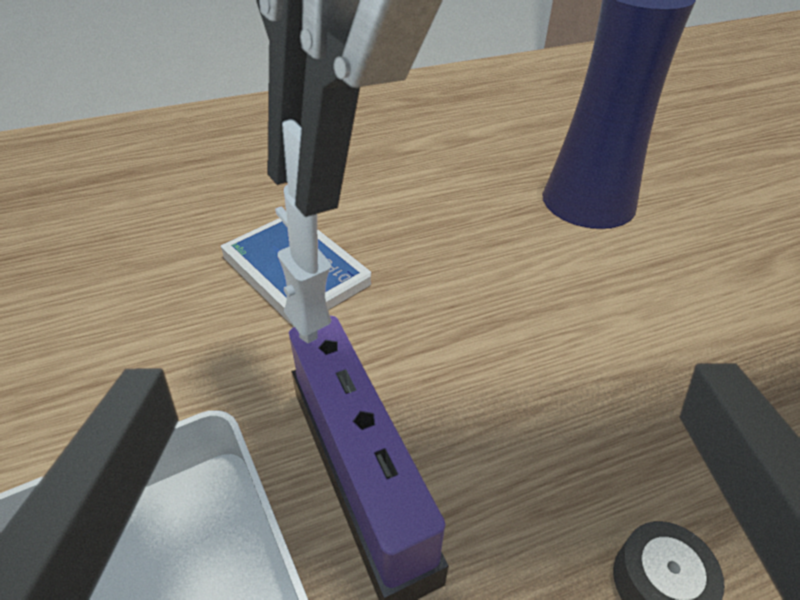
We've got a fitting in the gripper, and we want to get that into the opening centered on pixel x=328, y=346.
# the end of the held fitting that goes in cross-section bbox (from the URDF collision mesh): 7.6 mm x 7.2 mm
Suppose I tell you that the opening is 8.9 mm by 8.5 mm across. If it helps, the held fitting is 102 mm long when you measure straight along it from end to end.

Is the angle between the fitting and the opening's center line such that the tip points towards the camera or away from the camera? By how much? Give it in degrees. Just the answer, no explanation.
away, 6°

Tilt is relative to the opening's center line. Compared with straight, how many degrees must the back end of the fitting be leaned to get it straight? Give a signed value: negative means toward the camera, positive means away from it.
+6°

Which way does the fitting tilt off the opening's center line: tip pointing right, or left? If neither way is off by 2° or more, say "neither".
left

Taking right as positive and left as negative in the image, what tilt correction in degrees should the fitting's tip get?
3°

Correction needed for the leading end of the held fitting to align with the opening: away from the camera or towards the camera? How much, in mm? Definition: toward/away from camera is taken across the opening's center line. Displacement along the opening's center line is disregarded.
away, 2.5 mm

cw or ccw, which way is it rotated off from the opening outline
ccw

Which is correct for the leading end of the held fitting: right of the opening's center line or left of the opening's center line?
left

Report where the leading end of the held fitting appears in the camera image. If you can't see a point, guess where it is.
(308, 336)

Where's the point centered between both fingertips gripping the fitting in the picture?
(302, 190)

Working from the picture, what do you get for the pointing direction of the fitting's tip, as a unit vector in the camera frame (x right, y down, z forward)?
[-0.09, 0.64, 0.76]

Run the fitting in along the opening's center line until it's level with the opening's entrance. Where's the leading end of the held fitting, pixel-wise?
(311, 353)

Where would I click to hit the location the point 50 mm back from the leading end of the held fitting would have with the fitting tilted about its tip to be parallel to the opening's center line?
(294, 246)
